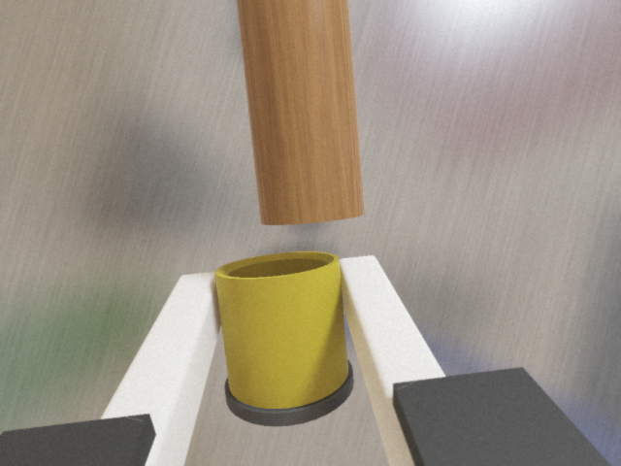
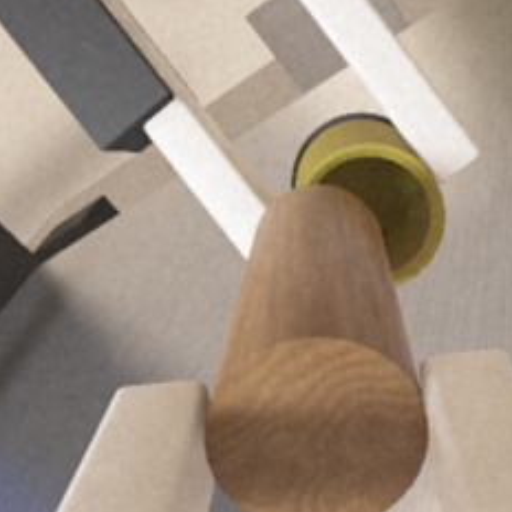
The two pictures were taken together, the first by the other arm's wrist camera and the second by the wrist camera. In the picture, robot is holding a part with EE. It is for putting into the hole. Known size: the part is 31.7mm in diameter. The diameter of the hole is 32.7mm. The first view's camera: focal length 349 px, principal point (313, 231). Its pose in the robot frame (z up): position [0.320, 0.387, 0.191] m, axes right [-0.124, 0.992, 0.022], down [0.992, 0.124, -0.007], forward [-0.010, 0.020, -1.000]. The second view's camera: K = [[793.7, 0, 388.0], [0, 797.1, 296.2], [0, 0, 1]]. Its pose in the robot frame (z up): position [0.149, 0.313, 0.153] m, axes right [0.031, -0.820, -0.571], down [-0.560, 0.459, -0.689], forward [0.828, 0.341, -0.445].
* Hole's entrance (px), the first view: (277, 263)
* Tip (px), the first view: (312, 218)
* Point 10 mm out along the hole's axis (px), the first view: (274, 232)
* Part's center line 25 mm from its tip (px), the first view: (304, 135)
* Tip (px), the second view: (318, 248)
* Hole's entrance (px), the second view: (369, 220)
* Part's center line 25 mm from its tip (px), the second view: (318, 284)
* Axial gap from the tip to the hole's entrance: 13.8 mm
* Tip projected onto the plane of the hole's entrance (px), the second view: (318, 232)
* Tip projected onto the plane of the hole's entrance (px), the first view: (316, 262)

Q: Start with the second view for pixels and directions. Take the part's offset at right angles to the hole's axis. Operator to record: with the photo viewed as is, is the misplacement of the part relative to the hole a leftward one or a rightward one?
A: Leftward

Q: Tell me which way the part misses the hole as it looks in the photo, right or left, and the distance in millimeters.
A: Left, 13.5 millimeters

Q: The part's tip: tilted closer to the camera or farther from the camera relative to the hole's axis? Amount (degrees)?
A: 0°

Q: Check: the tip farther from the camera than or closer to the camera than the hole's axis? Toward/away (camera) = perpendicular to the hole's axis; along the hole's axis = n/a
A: Farther

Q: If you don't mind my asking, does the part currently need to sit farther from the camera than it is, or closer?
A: closer
